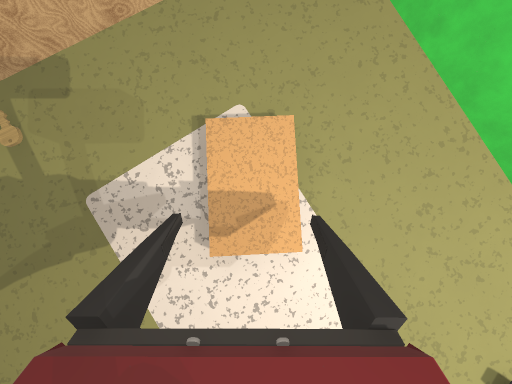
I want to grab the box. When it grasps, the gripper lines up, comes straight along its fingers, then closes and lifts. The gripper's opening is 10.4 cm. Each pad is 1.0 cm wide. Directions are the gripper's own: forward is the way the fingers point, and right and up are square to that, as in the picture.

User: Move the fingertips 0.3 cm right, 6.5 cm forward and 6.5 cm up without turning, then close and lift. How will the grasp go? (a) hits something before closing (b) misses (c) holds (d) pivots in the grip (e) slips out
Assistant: b

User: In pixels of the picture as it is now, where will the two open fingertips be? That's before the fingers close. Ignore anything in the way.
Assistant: (195, 117) and (308, 119)

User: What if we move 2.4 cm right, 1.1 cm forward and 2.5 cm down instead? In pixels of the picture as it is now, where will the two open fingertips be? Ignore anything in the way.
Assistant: (216, 232) and (328, 233)

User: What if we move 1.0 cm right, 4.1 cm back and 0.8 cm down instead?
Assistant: (178, 268) and (339, 269)

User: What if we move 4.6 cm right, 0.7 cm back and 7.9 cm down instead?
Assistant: (240, 285) and (345, 286)

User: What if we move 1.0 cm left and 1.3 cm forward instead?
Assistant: (175, 208) and (295, 209)

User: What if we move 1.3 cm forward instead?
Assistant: (187, 208) and (306, 209)

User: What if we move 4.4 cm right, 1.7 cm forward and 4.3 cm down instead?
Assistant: (239, 241) and (342, 242)
